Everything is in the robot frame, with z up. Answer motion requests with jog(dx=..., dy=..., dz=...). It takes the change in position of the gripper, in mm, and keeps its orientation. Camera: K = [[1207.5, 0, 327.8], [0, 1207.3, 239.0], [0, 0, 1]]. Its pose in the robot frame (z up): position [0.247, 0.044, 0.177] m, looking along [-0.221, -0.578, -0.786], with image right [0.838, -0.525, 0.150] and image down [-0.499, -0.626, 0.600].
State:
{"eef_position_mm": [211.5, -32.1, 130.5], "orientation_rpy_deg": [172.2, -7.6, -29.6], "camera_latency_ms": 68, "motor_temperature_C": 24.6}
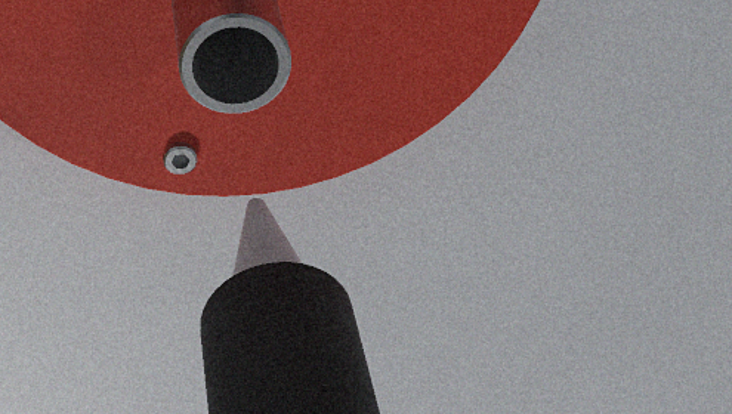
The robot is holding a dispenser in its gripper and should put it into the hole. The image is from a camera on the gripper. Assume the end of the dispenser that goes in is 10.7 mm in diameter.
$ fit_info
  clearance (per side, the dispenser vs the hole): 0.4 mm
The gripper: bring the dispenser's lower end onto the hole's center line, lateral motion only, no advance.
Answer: jog(dx=2.3, dy=3.4, dz=0.0)
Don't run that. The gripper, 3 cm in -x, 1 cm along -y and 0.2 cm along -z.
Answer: jog(dx=-30.0, dy=-10.0, dz=-2.0)
